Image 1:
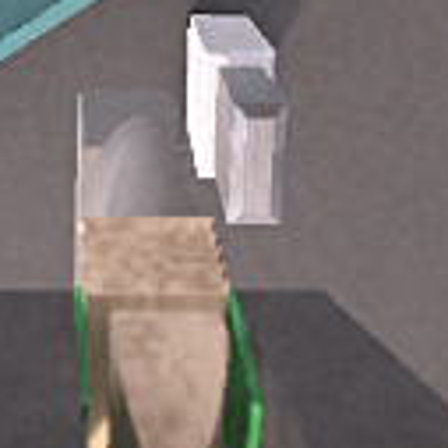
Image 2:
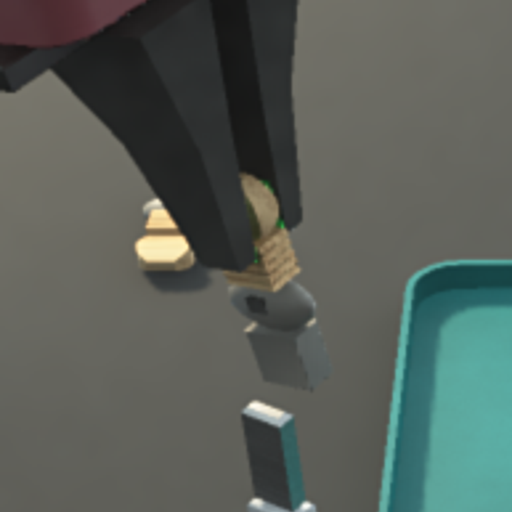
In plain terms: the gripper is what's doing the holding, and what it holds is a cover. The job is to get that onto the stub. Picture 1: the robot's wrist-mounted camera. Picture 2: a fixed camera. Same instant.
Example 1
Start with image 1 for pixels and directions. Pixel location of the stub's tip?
(258, 167)

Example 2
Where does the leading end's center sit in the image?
(123, 169)

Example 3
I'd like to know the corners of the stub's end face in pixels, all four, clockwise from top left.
(247, 118), (274, 118), (268, 214), (242, 213)

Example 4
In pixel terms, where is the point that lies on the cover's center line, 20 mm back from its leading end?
(135, 253)

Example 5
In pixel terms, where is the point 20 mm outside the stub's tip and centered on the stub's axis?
(278, 213)

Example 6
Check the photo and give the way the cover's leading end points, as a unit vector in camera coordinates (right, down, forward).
[0.00, -0.47, 0.88]

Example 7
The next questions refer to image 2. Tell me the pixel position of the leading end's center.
(298, 376)

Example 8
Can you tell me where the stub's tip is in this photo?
(266, 409)

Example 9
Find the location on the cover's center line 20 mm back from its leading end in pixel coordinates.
(276, 311)

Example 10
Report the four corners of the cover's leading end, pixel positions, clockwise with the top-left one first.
(263, 382), (285, 361), (335, 371), (312, 392)

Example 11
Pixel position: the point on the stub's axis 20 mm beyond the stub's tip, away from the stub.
(256, 344)

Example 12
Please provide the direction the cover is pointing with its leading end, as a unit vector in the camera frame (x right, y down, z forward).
[0.19, 0.78, 0.60]

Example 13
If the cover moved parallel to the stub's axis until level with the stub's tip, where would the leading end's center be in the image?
(299, 382)

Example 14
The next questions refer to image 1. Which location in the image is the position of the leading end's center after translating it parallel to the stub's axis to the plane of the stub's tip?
(123, 166)

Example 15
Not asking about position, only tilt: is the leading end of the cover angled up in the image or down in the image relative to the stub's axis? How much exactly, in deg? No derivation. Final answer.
Up, 10°

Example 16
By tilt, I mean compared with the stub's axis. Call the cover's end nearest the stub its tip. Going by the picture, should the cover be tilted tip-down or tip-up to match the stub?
tip-down

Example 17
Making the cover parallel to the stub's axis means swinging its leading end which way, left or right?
Right

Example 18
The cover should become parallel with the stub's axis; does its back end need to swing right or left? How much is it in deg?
Left, 4°

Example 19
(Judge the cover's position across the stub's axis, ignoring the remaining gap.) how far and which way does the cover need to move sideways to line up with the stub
13.9 mm right

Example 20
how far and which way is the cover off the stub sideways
13.9 mm left
